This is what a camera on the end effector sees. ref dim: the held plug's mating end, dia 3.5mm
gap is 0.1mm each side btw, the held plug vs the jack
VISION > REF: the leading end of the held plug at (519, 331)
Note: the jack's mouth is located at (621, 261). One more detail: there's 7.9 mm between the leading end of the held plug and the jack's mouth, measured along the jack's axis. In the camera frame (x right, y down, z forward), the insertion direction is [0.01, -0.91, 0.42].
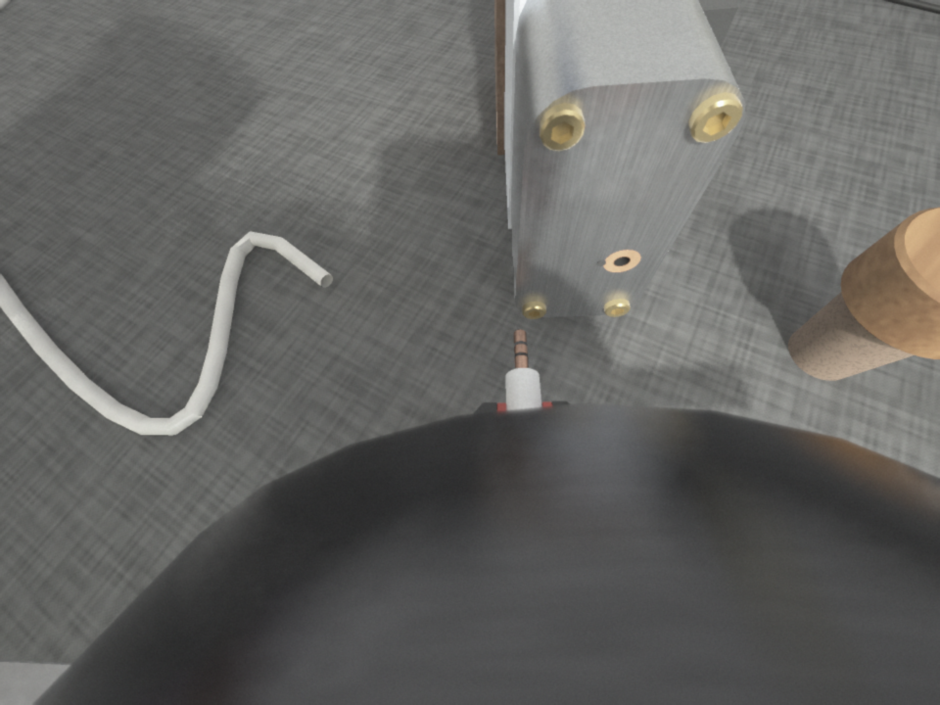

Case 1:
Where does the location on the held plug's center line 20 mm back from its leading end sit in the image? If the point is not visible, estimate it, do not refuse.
(523, 397)
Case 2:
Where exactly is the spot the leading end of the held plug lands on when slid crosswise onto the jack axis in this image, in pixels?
(627, 289)
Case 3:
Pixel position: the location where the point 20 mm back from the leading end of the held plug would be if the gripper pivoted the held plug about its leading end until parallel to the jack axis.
(523, 401)
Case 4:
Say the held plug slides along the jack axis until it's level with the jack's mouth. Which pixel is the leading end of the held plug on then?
(518, 307)
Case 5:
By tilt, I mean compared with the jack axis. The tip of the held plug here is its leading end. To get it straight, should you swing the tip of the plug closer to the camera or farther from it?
closer
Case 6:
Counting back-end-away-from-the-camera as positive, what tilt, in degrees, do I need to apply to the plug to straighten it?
8 degrees
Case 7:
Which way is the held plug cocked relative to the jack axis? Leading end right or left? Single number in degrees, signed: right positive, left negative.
-1
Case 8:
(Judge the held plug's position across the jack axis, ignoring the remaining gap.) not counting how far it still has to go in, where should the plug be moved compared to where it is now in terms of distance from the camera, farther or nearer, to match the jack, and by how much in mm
nearer, 14 mm
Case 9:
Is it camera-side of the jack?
No.
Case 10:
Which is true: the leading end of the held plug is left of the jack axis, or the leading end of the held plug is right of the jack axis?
Left
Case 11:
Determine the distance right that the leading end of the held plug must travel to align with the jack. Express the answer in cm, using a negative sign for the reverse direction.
2.7
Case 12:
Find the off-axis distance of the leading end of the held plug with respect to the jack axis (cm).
3.0 cm
